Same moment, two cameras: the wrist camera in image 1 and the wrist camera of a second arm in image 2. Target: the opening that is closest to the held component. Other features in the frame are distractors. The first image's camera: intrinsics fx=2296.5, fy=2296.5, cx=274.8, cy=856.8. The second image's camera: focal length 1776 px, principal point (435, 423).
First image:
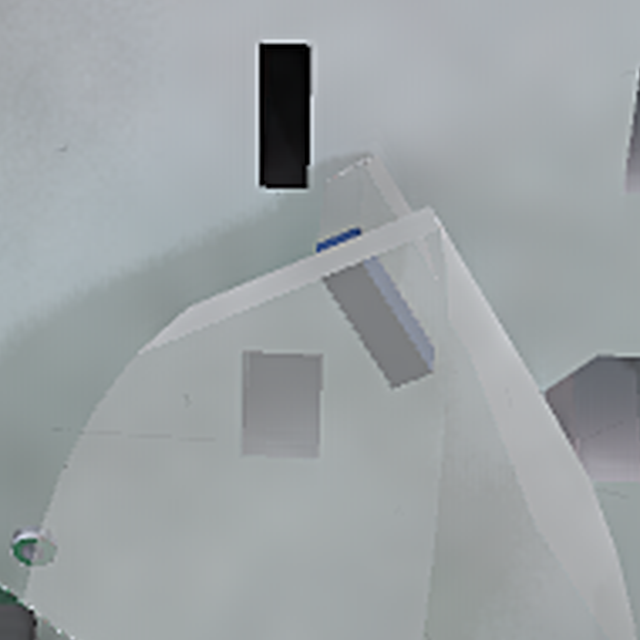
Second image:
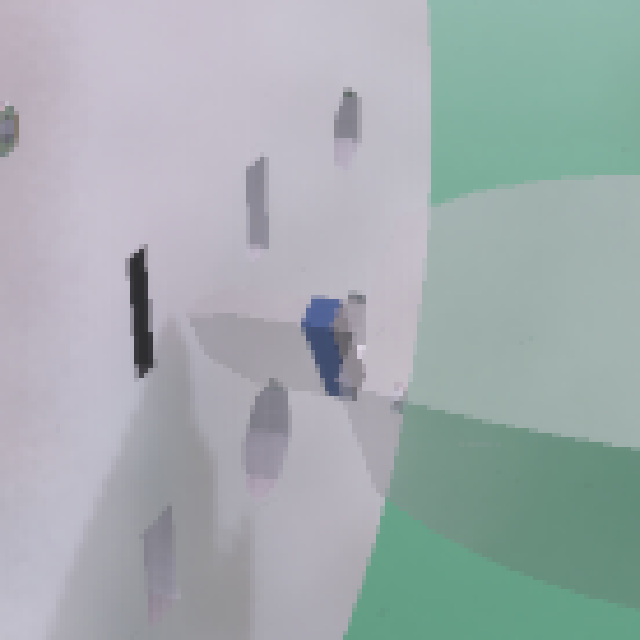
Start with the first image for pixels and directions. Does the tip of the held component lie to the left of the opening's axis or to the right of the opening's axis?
right

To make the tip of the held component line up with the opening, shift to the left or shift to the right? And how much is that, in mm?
left, 8.2 mm

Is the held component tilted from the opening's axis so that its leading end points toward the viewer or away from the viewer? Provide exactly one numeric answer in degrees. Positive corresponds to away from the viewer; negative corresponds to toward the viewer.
0

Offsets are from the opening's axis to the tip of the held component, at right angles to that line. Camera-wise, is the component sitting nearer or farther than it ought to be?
farther

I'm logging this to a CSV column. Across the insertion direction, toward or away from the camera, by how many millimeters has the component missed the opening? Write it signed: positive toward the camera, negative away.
-4.6

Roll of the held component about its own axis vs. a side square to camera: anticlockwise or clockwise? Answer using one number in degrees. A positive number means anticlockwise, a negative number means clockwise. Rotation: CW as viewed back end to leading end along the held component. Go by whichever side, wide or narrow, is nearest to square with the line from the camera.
32

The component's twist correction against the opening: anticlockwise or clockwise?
The twist correction is clockwise.
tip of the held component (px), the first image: (386, 192)
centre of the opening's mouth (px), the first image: (284, 118)
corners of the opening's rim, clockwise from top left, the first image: (259, 42), (311, 44), (308, 189), (258, 187)
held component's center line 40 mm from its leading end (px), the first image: (353, 552)
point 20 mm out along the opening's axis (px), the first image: (271, 281)
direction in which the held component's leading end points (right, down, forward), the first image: [0.09, -0.78, 0.62]
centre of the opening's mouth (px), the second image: (141, 313)
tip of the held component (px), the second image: (199, 328)
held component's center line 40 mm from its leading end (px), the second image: (591, 388)
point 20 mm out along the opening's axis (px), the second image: (341, 340)
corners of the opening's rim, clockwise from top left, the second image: (127, 259), (145, 244), (154, 365), (136, 381)
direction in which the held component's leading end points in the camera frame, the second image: [-0.95, -0.16, 0.28]
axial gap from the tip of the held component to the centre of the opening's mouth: 2.2 mm
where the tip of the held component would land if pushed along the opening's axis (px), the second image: (179, 325)
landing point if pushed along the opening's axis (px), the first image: (387, 175)
